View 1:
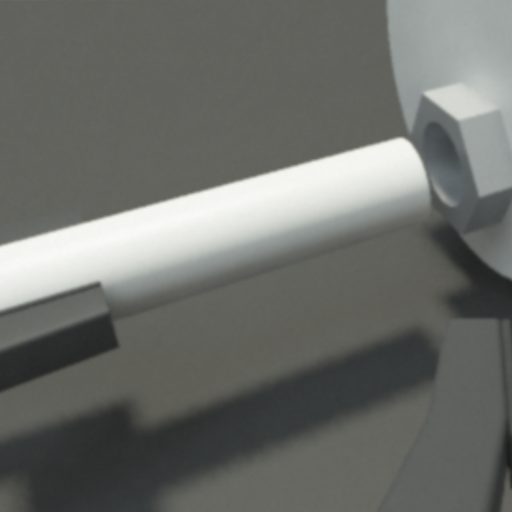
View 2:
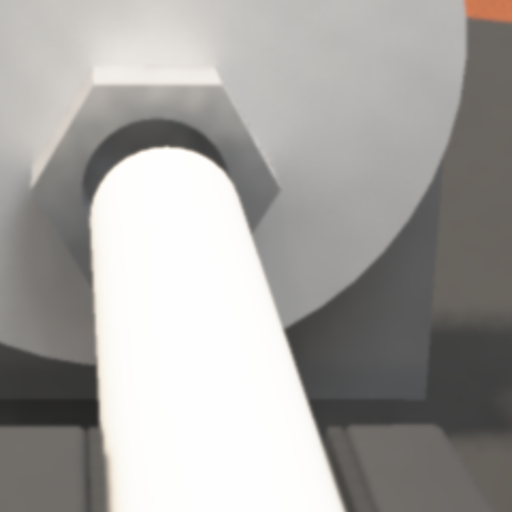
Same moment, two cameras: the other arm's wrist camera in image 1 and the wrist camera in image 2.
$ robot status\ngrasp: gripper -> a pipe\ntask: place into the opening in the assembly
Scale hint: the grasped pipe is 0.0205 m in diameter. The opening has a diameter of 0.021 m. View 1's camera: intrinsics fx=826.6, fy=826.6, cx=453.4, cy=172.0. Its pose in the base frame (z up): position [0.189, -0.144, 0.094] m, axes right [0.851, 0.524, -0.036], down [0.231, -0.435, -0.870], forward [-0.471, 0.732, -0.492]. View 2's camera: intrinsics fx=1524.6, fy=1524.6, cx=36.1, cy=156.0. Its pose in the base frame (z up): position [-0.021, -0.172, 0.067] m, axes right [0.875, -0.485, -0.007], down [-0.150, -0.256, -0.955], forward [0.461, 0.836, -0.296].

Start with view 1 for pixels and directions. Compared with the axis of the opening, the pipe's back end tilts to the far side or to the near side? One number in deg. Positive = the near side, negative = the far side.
0
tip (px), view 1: [410, 181]
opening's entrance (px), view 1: [442, 164]
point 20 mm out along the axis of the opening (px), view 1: [365, 186]
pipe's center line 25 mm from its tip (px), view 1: [309, 210]
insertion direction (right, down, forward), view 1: [0.88, -0.26, 0.40]
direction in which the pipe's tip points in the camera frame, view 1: [0.88, -0.26, 0.40]
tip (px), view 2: [165, 220]
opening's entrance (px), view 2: [155, 189]
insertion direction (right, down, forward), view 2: [0.02, -0.30, 0.95]
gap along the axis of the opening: 9 mm
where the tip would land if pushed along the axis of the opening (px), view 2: [161, 199]
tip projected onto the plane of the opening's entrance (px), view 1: [444, 171]
